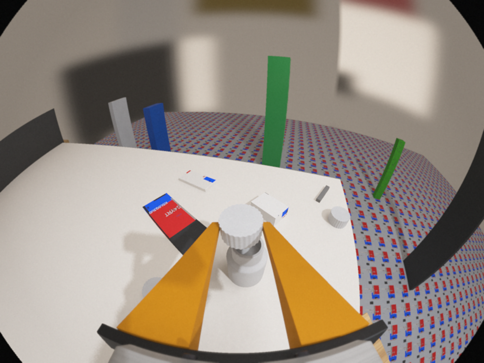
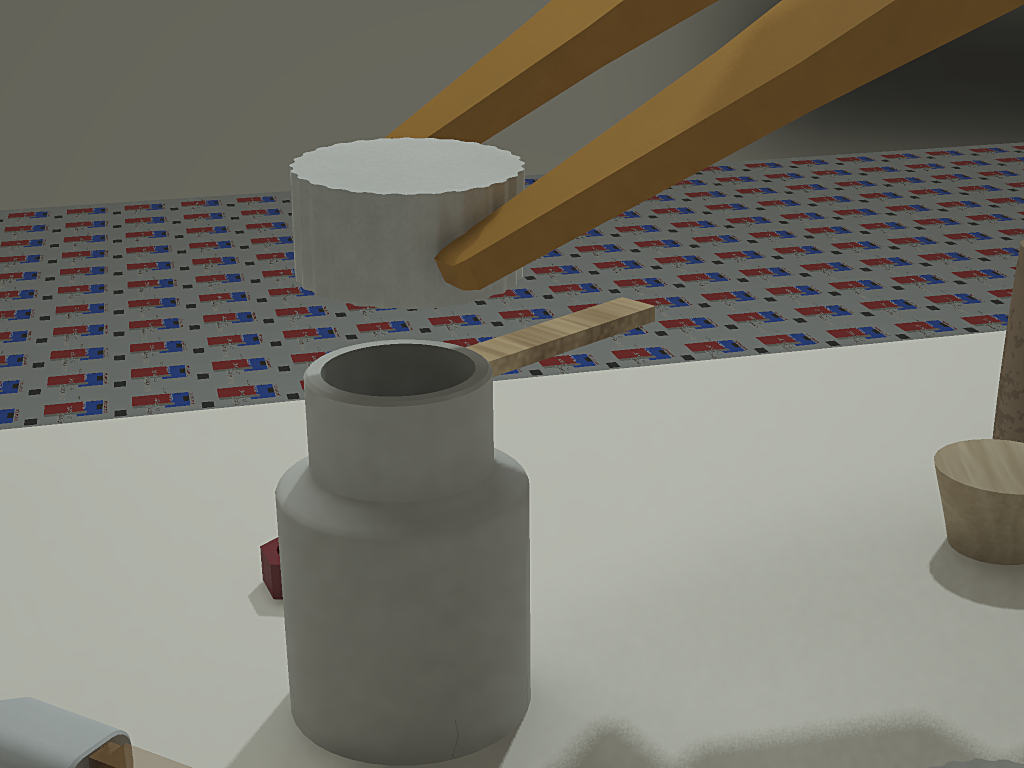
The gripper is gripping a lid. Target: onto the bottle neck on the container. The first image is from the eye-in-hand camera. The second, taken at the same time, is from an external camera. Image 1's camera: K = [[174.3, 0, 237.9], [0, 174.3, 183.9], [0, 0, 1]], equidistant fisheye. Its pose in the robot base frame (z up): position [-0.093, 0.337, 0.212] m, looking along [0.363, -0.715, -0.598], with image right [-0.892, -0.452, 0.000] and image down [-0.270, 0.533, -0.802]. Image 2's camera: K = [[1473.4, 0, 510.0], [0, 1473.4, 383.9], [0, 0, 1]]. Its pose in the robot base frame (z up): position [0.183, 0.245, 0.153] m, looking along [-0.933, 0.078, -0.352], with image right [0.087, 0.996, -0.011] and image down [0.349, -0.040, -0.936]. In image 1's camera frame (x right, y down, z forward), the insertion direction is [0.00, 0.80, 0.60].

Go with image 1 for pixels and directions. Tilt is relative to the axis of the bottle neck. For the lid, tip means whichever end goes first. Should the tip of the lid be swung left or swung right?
It should be swung left.
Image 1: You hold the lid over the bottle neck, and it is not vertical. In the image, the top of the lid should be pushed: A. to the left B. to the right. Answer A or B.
B
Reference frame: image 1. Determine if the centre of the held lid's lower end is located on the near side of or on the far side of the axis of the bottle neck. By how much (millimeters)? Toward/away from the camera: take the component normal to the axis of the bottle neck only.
0.2 mm to the far side
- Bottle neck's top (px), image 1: (247, 244)
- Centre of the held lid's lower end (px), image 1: (241, 232)
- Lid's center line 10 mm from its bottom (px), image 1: (241, 225)
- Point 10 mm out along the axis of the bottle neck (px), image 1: (248, 238)
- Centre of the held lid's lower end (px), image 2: (409, 271)
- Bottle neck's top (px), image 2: (398, 368)
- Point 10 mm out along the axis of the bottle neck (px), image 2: (396, 313)
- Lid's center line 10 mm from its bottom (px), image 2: (408, 212)
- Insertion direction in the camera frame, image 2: [0.01, 0.94, 0.35]
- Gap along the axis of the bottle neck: 19.3 mm
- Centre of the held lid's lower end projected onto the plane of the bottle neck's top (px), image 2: (413, 380)
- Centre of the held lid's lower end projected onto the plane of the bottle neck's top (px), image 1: (241, 243)
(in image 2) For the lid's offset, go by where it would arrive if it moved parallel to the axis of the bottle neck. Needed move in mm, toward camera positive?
-6.3 mm
